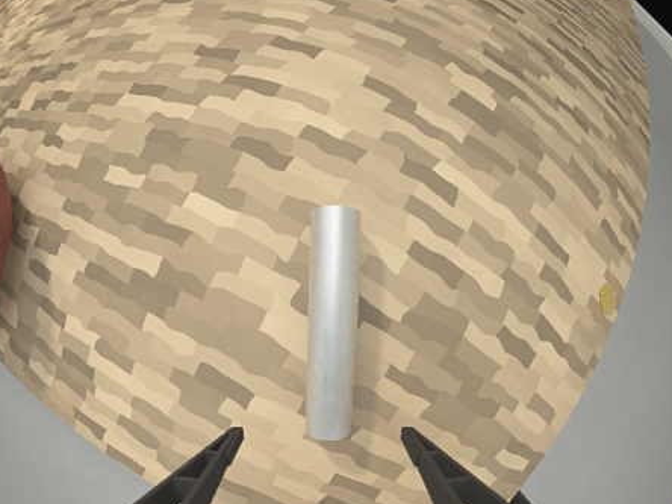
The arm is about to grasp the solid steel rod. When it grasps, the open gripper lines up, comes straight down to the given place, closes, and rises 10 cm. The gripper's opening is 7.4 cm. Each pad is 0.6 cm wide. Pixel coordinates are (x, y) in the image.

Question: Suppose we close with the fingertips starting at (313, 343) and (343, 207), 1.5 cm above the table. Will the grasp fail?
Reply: Yes
